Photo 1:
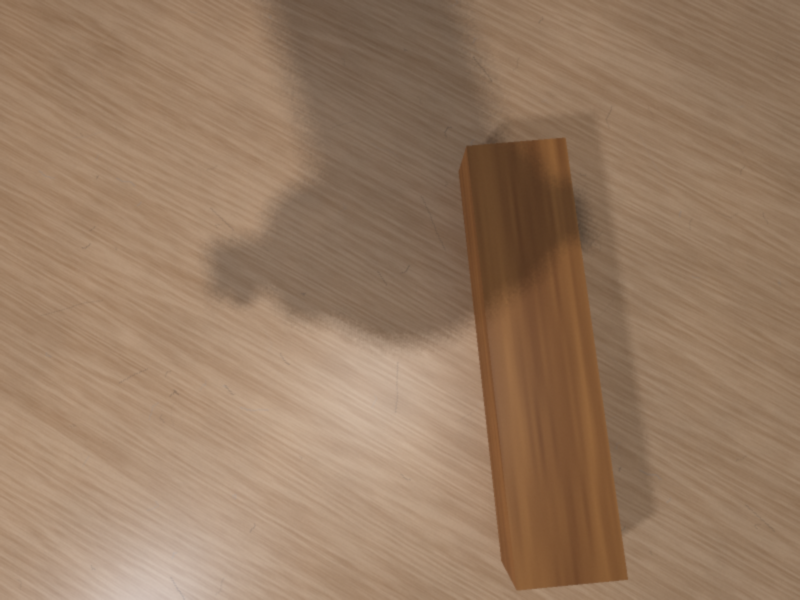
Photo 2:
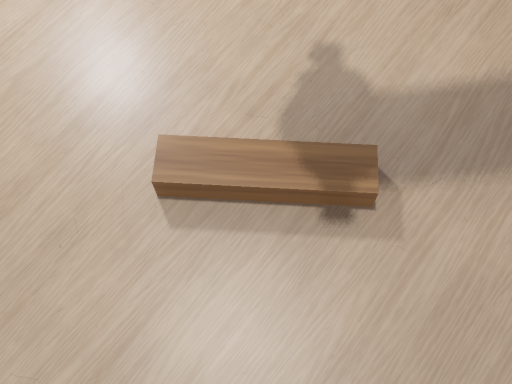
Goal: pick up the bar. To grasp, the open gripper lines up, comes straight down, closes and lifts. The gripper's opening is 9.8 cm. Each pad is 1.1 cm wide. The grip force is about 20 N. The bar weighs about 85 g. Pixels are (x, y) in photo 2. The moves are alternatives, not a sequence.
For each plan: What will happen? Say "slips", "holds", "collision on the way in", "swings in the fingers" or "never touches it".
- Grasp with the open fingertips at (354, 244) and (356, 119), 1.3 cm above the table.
holds
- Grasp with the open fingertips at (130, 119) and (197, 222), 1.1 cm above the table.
slips
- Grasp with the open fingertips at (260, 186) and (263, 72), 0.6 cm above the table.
collision on the way in
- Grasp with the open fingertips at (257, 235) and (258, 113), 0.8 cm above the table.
holds
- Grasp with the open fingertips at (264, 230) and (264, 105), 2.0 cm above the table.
holds
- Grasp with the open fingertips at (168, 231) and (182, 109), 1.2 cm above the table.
holds
